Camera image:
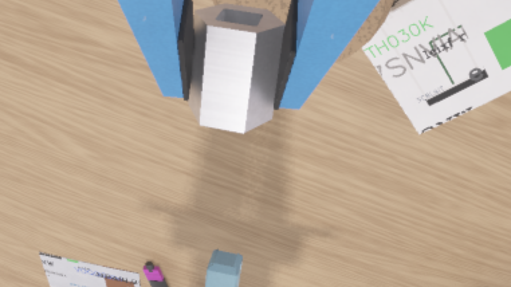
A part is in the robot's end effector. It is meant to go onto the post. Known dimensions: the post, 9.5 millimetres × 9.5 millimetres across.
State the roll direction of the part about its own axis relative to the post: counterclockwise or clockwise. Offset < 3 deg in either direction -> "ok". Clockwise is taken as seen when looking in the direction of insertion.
ok
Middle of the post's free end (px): (225, 258)
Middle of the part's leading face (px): (229, 112)
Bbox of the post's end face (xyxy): [210, 247, 240, 269]
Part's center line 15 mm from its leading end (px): (235, 57)
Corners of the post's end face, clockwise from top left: (216, 247), (240, 252), (235, 269), (210, 264)
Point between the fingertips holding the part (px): (233, 79)
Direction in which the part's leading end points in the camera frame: [-0.08, 0.88, 0.46]
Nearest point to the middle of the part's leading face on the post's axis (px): (243, 114)
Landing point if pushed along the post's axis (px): (214, 256)
